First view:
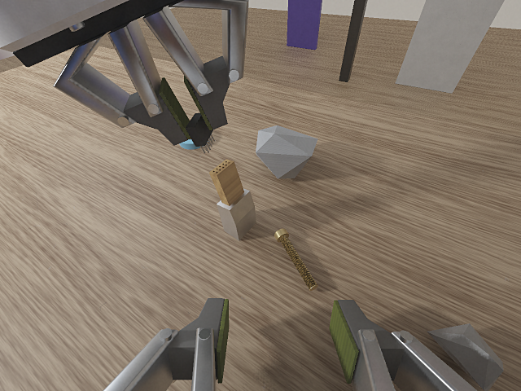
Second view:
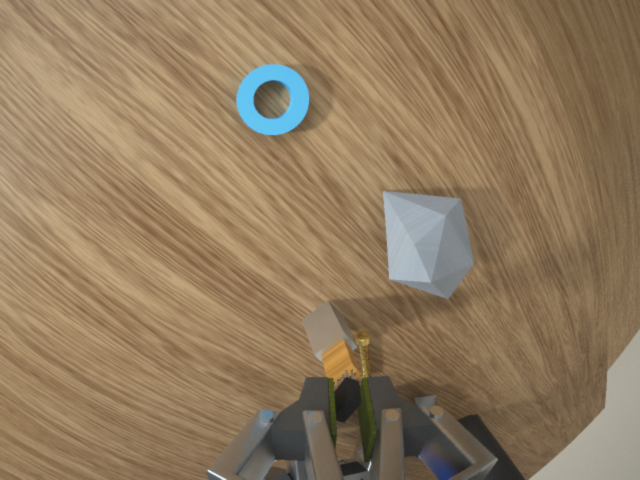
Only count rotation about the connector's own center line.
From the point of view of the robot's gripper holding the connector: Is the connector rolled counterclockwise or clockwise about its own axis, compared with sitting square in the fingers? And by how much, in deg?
clockwise, 25°
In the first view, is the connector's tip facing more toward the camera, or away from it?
away
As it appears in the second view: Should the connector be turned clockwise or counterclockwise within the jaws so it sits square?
counterclockwise
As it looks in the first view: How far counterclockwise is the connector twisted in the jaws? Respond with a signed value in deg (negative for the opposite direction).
-25
